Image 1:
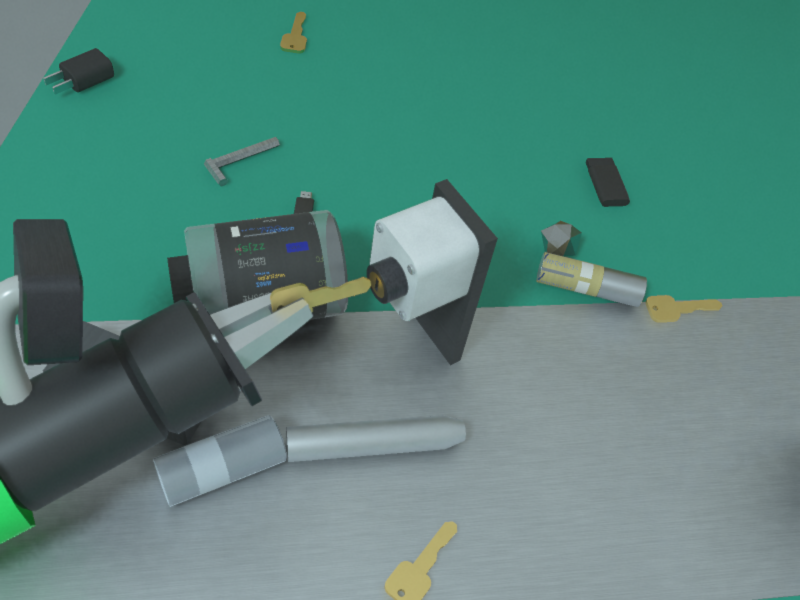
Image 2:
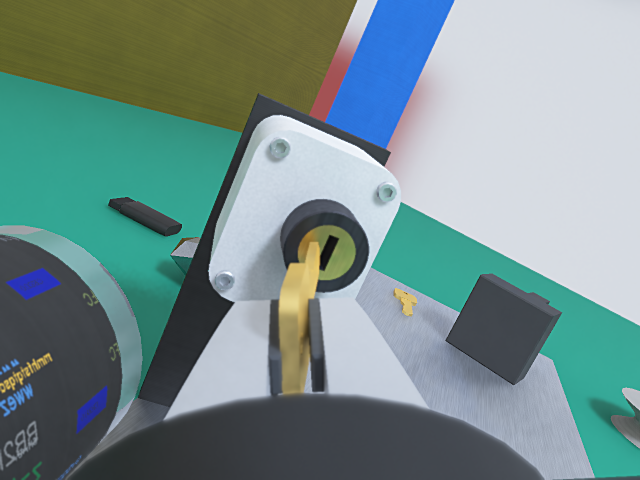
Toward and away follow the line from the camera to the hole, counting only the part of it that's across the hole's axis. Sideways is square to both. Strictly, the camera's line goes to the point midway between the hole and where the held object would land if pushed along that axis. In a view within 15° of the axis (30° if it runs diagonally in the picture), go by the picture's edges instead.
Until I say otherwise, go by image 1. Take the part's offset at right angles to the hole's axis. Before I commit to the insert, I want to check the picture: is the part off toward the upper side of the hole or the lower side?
It's off toward the upper side in the picture.
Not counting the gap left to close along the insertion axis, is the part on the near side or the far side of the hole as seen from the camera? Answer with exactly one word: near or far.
far
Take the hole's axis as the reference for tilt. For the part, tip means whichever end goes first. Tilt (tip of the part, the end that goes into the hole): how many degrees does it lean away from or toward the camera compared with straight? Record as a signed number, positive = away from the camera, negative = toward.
-9°
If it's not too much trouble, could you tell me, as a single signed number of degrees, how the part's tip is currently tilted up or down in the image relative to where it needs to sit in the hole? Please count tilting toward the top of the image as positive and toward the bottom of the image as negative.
-7°
